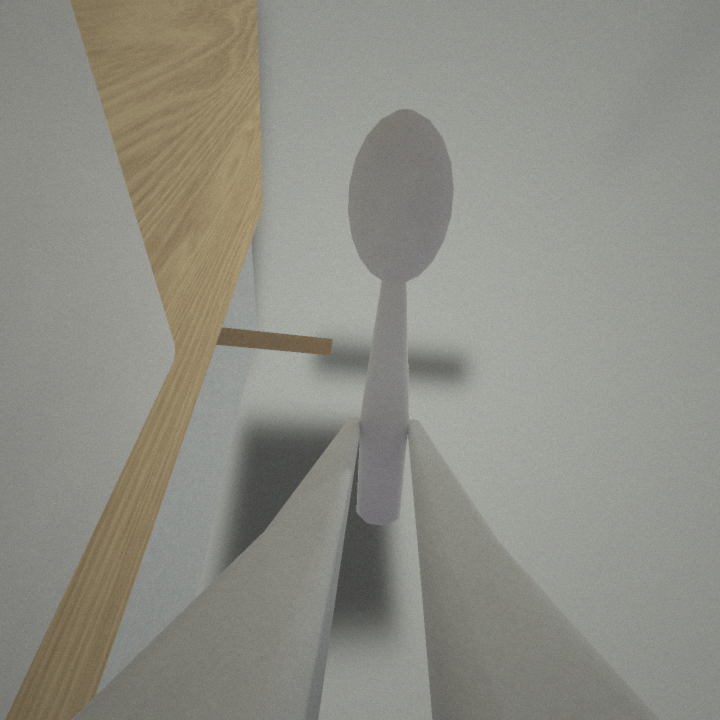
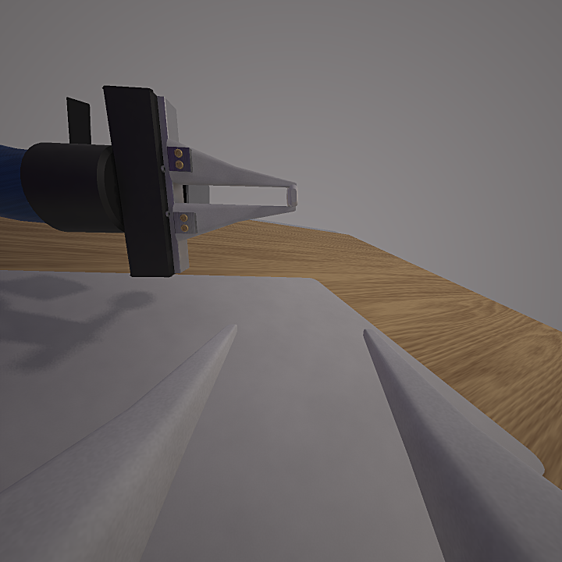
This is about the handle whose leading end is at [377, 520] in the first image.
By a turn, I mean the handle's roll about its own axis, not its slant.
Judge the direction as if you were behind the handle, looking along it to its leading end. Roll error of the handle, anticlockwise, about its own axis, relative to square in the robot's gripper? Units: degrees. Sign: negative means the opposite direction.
-4
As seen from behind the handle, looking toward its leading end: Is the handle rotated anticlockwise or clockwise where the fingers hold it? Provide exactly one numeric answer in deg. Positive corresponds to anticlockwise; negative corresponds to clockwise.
-4
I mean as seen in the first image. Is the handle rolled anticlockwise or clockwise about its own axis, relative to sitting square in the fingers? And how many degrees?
4° clockwise
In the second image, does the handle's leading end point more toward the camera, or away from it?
Toward
